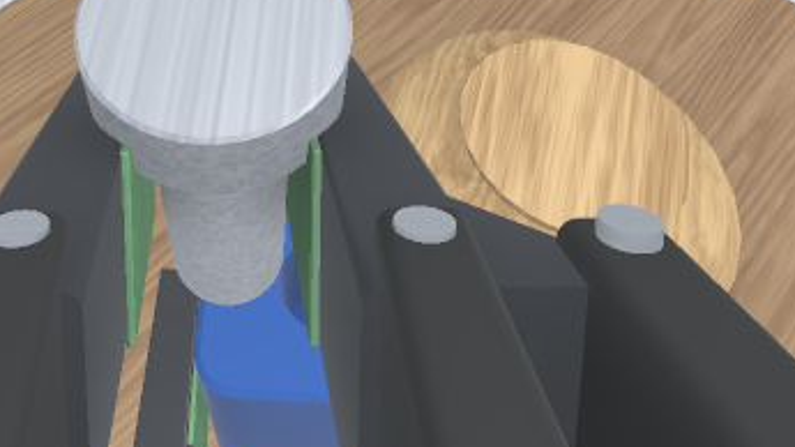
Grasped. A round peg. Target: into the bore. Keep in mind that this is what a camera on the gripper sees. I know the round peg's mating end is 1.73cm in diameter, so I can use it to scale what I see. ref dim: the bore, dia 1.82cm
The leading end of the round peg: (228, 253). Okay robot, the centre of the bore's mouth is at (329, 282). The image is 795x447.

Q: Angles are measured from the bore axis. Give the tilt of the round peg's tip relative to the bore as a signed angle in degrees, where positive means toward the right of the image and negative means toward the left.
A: -3°

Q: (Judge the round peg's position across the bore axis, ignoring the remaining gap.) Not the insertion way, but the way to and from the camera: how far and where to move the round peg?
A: 5.3 mm farther from the camera

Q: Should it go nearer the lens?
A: No

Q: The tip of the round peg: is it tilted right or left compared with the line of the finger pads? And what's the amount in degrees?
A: 2 degrees right

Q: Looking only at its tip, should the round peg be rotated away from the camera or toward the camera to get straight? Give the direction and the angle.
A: Toward the camera, 4°

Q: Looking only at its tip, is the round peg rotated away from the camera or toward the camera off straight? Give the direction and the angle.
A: Away from the camera, 4°
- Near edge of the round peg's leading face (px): (230, 297)
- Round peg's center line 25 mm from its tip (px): (223, 181)
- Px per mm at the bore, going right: 5.5
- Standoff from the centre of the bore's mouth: 24.6 mm
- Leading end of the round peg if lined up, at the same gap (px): (330, 216)
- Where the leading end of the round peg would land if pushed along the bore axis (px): (239, 316)
